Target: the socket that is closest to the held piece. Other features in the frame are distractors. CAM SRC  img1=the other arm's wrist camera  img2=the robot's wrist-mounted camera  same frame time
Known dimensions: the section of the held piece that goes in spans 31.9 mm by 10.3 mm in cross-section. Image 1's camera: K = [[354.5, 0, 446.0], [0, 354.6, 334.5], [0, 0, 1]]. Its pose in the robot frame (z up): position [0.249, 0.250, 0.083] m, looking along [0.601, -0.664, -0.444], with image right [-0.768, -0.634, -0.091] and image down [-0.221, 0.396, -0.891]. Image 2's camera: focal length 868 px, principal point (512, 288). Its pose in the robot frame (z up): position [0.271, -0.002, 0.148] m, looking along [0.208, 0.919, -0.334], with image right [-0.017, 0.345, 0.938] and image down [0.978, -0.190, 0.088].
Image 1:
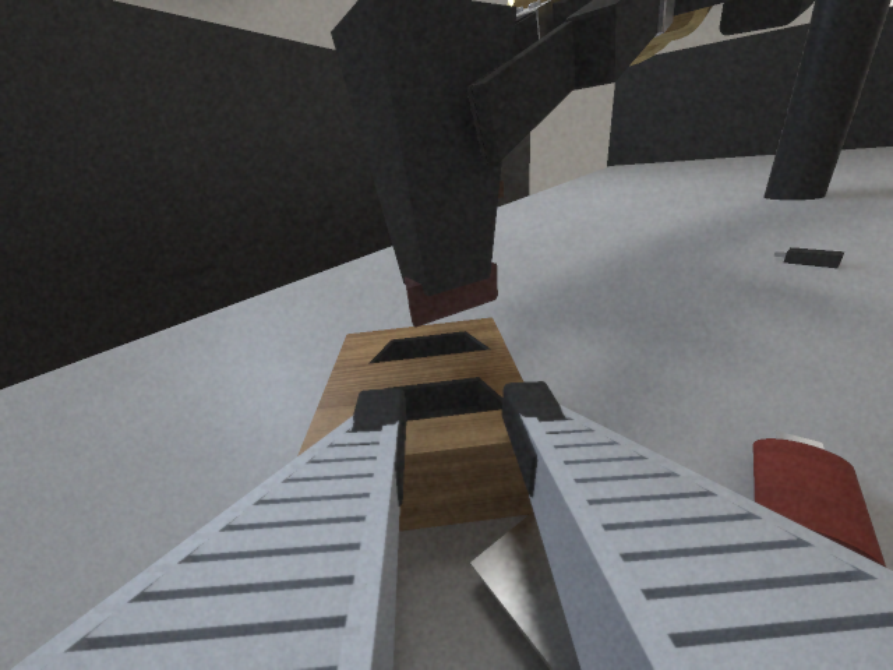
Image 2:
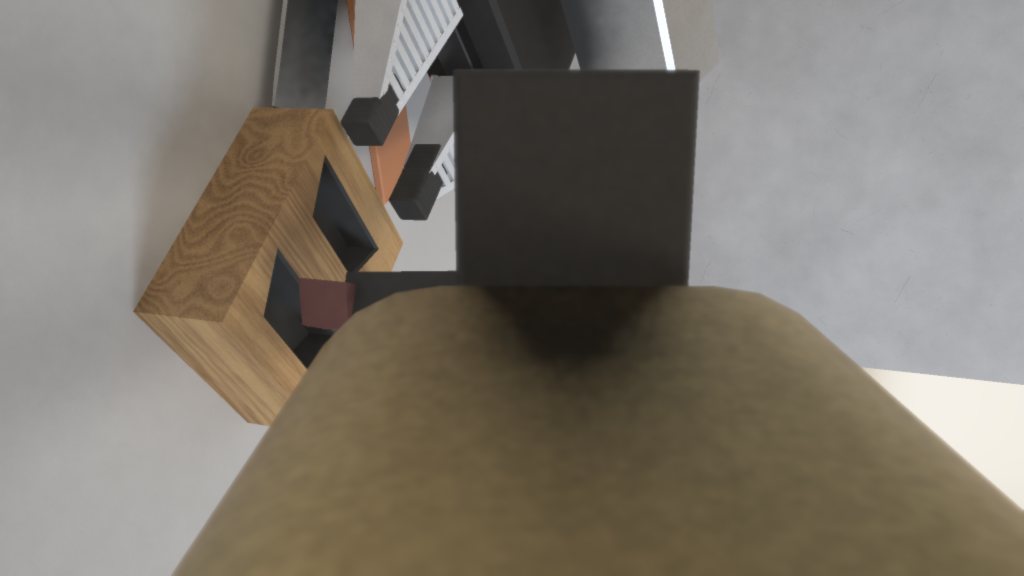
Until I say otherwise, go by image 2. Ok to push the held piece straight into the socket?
No. Turn the held piece 28.4° clockwise, as seen from its back end. Move the held piece 4 mm down in the image and 7 mm farther from the camera. Then guide it straight in.
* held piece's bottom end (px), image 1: (449, 308)
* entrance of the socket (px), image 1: (429, 345)
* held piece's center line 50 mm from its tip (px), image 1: (432, 129)
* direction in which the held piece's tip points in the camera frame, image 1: [0.09, 0.89, 0.44]
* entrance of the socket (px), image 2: (300, 320)
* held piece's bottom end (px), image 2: (330, 307)
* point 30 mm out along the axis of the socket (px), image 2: (408, 332)
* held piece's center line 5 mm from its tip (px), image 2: (349, 309)
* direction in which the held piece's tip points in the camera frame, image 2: [-0.94, -0.09, 0.33]
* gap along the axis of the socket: 12 mm
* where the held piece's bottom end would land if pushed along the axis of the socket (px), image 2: (286, 302)
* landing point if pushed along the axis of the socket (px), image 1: (452, 342)
